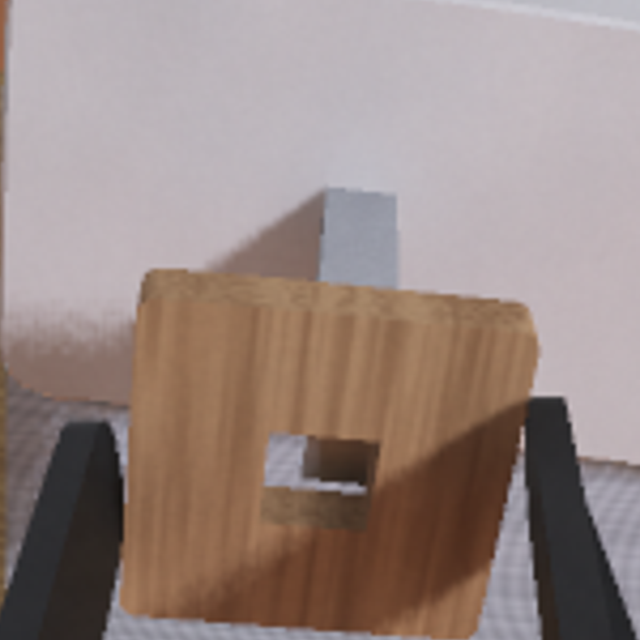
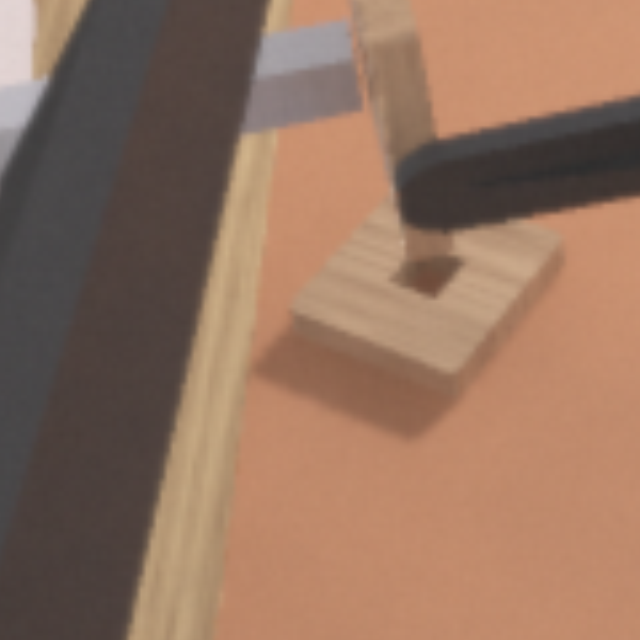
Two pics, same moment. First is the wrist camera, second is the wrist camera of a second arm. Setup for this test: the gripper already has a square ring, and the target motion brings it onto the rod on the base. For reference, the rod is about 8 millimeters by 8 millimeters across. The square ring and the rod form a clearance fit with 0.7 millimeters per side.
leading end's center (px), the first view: (317, 445)
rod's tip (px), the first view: (349, 447)
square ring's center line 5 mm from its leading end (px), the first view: (318, 478)
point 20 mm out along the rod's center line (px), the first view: (344, 586)
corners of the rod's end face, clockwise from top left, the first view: (309, 404), (400, 414), (387, 488), (300, 478)
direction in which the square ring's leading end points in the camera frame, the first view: [-0.04, -0.59, 0.81]
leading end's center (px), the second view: (367, 73)
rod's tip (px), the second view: (355, 64)
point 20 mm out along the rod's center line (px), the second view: (518, 32)
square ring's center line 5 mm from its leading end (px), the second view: (408, 63)
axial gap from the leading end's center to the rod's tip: 1 mm
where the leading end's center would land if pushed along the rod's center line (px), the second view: (357, 75)
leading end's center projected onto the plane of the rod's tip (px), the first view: (318, 438)
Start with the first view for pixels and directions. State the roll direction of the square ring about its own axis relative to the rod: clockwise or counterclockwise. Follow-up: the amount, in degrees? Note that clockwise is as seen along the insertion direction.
0°
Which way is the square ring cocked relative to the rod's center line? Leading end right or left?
left
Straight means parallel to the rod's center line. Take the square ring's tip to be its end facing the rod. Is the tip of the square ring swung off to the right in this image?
No.
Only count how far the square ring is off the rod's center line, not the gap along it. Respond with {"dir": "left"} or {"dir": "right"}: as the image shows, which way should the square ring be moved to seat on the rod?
{"dir": "right"}
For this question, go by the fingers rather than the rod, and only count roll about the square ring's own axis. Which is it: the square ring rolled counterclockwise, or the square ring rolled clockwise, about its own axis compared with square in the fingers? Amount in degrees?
11° clockwise
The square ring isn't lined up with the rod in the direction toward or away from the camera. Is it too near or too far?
Too near
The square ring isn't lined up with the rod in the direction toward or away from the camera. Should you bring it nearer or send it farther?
Farther
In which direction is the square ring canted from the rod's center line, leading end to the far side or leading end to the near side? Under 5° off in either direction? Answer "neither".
neither
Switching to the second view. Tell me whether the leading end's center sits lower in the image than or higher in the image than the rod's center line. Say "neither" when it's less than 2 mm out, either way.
neither
